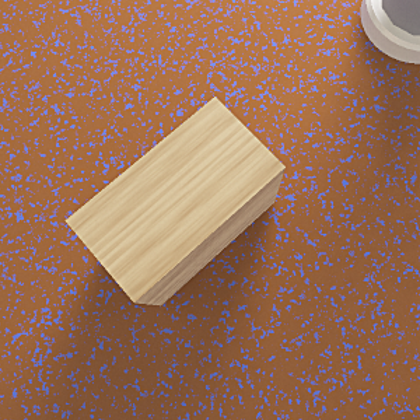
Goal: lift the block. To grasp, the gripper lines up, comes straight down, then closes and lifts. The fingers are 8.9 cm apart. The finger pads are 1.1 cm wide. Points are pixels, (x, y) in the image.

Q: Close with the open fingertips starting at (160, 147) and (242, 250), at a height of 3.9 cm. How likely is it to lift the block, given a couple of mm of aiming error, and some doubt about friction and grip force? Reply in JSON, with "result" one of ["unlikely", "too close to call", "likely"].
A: {"result": "likely"}
